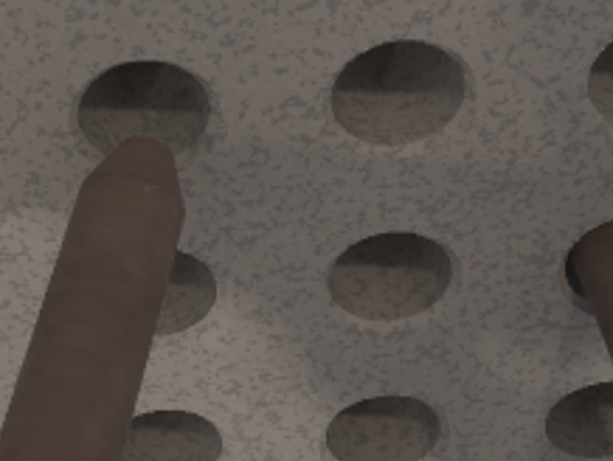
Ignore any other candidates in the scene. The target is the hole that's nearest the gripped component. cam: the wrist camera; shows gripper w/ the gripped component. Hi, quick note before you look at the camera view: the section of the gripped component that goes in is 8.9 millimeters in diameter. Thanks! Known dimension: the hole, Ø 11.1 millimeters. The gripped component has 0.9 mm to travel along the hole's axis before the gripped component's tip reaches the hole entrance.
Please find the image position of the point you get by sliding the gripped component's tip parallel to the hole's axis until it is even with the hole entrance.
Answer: (145, 149)
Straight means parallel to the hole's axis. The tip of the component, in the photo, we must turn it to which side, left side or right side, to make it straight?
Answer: left
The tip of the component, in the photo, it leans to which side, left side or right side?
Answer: right
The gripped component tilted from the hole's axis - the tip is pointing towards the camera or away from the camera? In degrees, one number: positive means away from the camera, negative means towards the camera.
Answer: -6
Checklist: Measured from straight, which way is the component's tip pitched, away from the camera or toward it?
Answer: The tip is pitched 6° toward the camera.
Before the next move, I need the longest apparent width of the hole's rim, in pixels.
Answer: 133
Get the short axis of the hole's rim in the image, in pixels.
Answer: 102
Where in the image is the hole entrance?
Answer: (144, 119)
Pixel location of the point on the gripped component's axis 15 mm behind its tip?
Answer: (104, 297)
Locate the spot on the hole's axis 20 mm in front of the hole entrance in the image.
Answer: (162, 293)
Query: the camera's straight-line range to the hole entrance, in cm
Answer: 13.9 cm
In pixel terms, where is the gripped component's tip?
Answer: (146, 156)
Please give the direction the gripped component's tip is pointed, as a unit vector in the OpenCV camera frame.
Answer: [0.27, -0.64, 0.71]
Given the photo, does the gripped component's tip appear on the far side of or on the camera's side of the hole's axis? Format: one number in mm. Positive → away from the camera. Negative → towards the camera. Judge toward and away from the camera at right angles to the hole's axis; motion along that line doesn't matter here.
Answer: 3.2
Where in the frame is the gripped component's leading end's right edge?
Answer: (174, 159)
